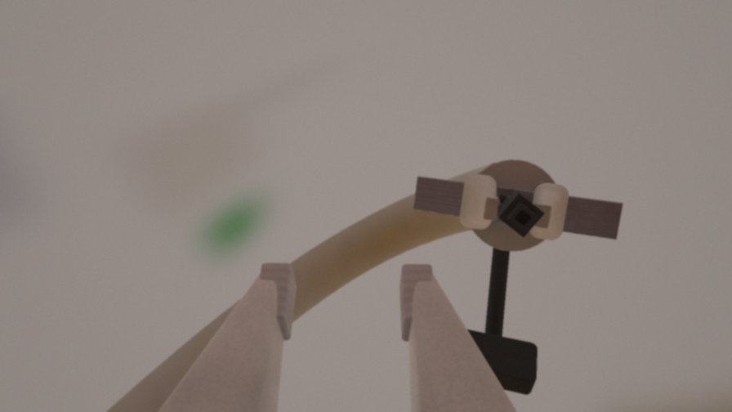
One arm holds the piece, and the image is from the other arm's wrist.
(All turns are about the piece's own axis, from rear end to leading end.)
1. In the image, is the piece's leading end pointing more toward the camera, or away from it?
Toward
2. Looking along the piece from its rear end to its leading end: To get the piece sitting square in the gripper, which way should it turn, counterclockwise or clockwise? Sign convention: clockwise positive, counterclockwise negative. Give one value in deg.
31
